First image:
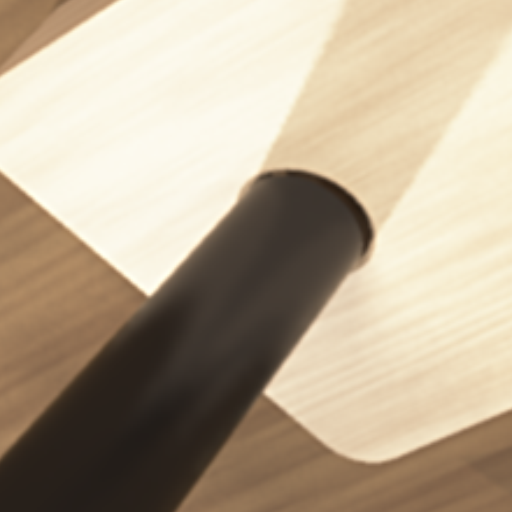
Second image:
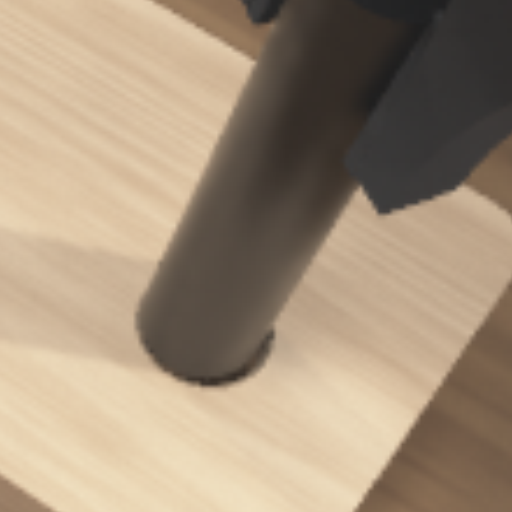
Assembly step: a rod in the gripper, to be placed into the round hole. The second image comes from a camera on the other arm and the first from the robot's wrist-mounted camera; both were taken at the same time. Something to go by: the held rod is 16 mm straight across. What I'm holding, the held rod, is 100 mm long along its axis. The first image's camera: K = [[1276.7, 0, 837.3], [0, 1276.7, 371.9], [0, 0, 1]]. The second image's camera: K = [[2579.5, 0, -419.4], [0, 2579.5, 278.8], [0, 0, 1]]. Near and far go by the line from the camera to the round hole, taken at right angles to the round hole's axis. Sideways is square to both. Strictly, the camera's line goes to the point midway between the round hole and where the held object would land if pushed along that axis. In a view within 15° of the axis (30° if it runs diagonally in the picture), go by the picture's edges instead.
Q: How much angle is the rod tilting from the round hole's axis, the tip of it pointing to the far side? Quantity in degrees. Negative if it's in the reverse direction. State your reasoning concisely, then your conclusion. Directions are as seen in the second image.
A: If it were straight, the rod would be seen about 31° from end-on
It's seen about 24° from end-on
Its rear end leans 31 - 24 = 7° to the near side, so its tip points to the far side
Final answer: 7
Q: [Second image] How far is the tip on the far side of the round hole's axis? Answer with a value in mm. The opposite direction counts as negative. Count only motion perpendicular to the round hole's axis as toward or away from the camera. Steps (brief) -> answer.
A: The second image: tip at x=201, y=320, round hole at x=204, y=326
The first image: tip at x=302, y=229, round hole at x=306, y=225
Let g be the gap along the axis, d the offset away from the second image's camera, and s the offset to the right in the second image
s ≈ -0.8 mm
In the second image it looks 0.6 mm out along the axis: 0.51 g + 0.86 d = 0.6
In the first image it looks -0.3 mm across the axis (right is positive): 0.96 d - 0.28 s = -0.3
Solving: g = 2.1 mm, d = -0.5 mm
Final answer: -0.5
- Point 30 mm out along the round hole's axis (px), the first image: x=223, y=381
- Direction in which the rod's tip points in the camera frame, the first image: [0.11, -0.62, 0.78]
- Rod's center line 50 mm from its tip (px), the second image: x=287, y=162
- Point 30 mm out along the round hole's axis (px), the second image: x=259, y=211
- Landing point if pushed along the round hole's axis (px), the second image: x=197, y=327
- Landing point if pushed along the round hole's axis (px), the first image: x=306, y=219
